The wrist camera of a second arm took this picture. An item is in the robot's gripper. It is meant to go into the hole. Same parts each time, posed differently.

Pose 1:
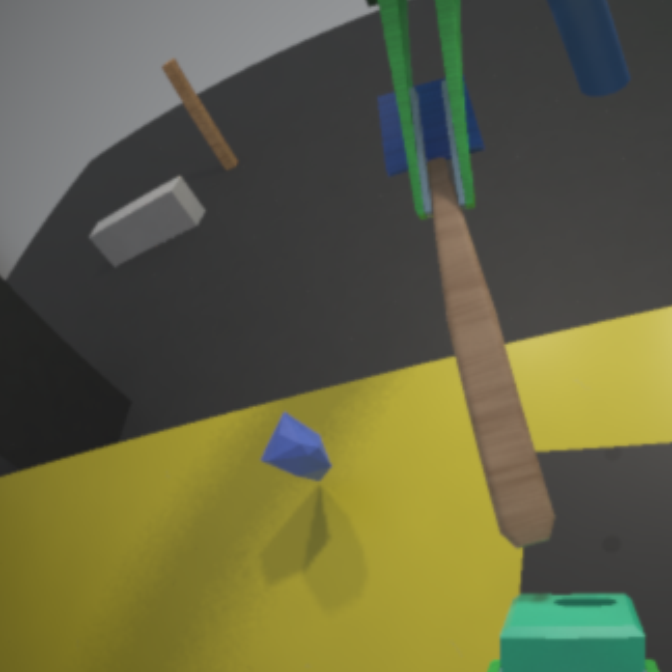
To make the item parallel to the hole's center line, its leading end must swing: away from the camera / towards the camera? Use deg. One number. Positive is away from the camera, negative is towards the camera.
19
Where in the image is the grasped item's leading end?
(532, 543)
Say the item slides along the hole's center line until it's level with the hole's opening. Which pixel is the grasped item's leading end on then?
(533, 602)

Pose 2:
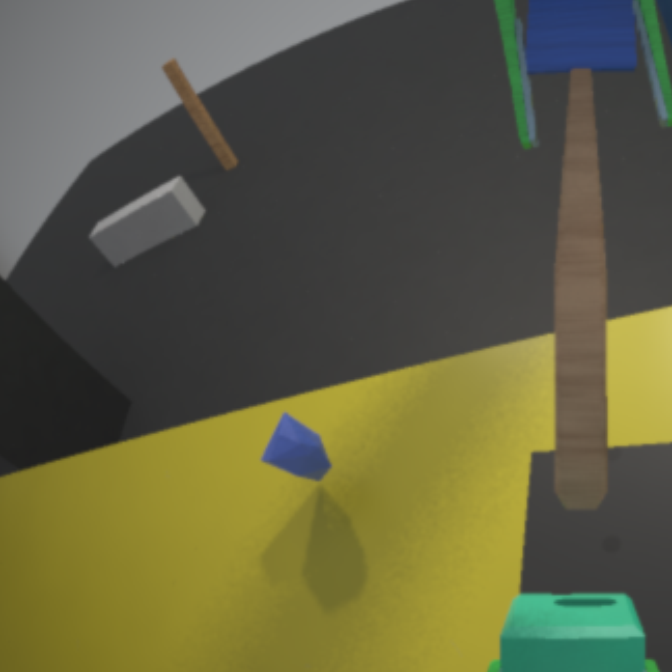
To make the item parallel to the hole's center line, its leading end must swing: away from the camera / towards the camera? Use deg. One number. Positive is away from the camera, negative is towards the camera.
0
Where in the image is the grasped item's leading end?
(581, 508)
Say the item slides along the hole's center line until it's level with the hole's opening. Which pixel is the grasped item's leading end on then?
(581, 588)
